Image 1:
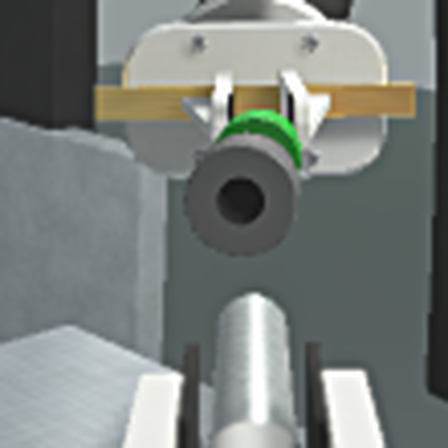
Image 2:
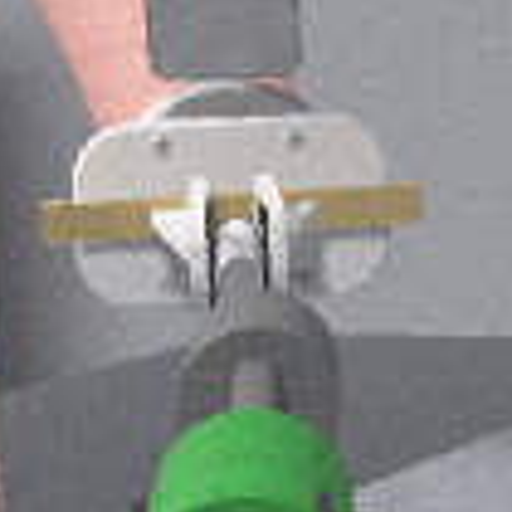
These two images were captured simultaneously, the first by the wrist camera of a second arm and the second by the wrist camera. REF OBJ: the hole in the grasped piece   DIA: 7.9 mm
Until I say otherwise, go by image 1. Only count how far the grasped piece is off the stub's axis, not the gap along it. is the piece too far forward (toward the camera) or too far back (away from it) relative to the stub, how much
too far back, 2.3 mm

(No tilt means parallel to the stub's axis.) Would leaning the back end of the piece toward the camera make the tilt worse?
No

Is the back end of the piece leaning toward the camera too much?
No

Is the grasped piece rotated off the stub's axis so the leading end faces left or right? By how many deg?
Left, 3°

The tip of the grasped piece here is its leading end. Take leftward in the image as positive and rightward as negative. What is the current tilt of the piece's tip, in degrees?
3°
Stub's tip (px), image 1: (251, 328)
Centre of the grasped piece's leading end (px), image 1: (240, 201)
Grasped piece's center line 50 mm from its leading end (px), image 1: (254, 163)
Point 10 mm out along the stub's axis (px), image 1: (251, 299)
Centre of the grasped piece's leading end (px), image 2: (262, 362)
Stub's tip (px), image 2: (240, 279)
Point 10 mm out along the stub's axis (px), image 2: (241, 287)
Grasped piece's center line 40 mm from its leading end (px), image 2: (255, 474)
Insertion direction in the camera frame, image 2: [-0.04, -0.11, 0.99]
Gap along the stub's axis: 66.2 mm
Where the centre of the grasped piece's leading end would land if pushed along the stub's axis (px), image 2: (251, 292)
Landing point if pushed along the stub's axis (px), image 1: (238, 348)

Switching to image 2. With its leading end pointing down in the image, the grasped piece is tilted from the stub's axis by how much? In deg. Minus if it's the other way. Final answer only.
-6
